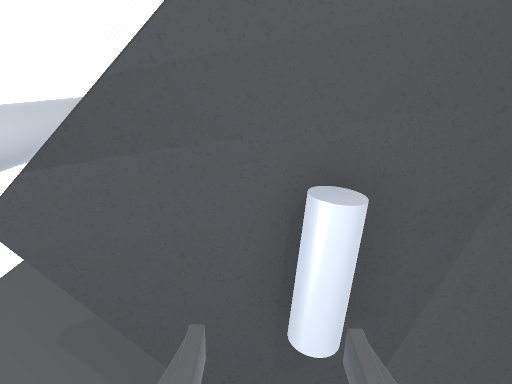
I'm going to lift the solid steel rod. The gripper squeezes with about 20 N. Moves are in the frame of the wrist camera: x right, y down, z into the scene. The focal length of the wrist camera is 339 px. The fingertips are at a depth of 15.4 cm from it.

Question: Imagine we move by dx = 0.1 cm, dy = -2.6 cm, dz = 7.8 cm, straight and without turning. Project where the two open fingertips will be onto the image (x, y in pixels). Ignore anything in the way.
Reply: [223, 254] and [316, 256]

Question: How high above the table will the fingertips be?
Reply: 1.4 cm

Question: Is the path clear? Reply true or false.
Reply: false

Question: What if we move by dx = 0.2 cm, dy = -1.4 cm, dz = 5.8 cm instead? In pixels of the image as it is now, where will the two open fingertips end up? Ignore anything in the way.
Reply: [222, 277] and [323, 280]

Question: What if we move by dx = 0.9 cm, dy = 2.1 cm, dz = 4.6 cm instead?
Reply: [232, 343] and [339, 346]

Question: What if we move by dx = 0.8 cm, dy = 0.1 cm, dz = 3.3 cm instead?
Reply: [229, 317] and [344, 320]
